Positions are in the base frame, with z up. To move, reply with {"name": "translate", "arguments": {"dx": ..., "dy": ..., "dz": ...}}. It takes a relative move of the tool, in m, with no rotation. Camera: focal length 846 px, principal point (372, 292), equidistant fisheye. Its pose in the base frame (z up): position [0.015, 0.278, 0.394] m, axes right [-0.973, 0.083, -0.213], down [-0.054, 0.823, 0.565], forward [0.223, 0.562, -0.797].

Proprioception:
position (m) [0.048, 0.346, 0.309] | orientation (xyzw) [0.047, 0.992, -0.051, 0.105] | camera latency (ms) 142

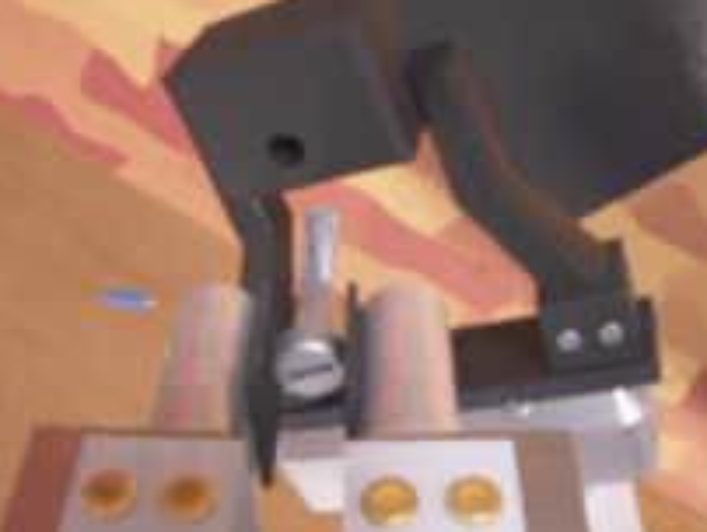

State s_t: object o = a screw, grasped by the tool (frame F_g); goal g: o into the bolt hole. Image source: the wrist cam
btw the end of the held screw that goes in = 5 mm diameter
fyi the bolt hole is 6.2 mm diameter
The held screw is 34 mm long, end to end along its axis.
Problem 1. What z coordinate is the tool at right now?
0.309 m
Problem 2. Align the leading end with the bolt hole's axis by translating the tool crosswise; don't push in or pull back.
{"name": "translate", "arguments": {"dx": 0.005, "dy": -0.010, "dz": 0.001}}
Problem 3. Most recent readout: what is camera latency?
142 ms
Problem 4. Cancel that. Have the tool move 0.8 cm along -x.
{"name": "translate", "arguments": {"dx": -0.008, "dy": 0.000, "dz": 0.000}}
